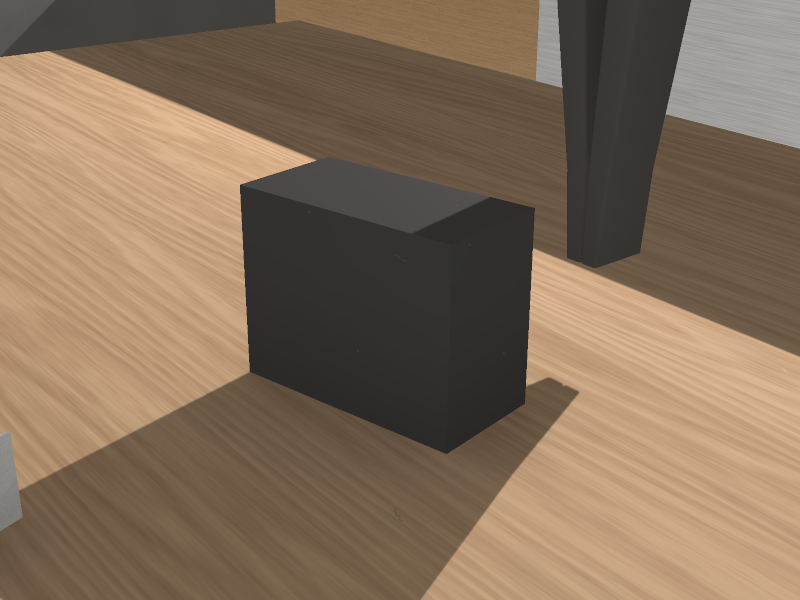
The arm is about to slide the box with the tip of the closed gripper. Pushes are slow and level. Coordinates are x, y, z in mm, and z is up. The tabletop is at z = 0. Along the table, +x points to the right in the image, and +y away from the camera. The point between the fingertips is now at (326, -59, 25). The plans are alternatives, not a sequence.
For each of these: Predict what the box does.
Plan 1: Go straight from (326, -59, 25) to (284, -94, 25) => It slides, and turns clockwise by about 25° (seen from above).
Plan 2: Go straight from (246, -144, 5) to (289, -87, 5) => It slides, and turns counterclockwise by about 55° (seen from above).
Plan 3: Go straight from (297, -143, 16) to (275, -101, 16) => It slides along with almost no turn.
